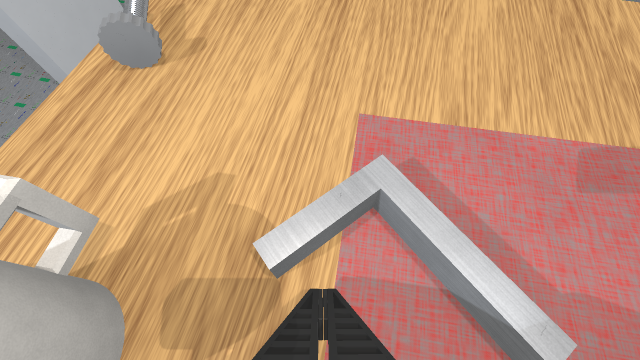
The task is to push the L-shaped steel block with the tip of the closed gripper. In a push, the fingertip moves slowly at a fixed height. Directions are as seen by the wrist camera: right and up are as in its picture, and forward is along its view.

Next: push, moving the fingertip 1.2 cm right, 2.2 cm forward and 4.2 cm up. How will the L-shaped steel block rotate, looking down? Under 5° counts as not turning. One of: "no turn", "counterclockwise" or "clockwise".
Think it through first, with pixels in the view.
The push goes from [322, 298] to [345, 203].
In the view, it goes mostly up.
The center of mass is at [395, 240].
The push's line passes left of the center of mass.
Pushing up, left of the center of mass, turns it clockwise.
Answer: clockwise

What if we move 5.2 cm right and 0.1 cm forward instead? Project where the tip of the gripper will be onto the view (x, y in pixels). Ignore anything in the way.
[433, 297]

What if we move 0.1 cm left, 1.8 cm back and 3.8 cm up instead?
[321, 222]
